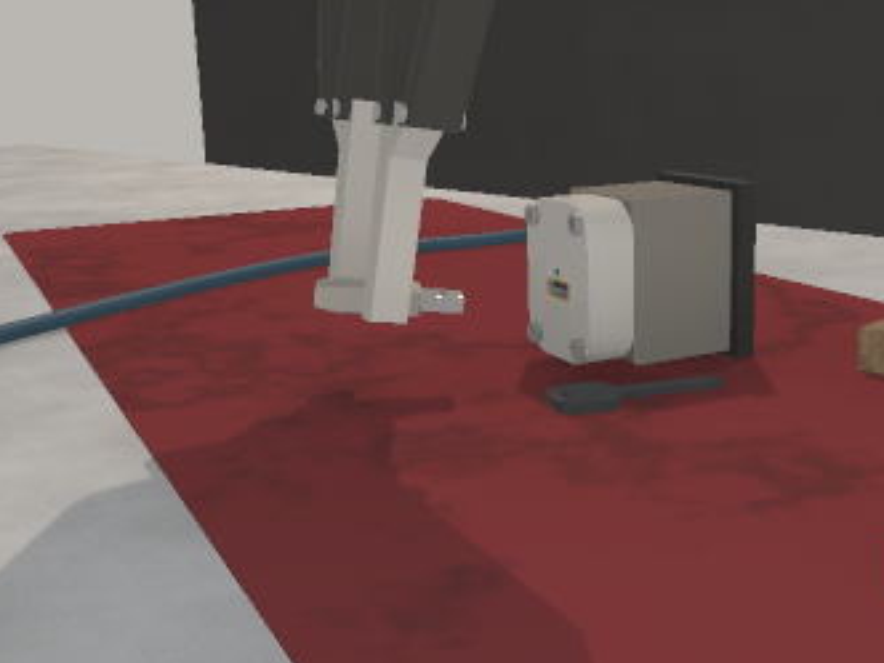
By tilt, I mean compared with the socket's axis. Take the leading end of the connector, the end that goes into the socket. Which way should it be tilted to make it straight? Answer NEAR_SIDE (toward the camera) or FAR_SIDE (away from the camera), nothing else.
FAR_SIDE
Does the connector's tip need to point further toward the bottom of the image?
No
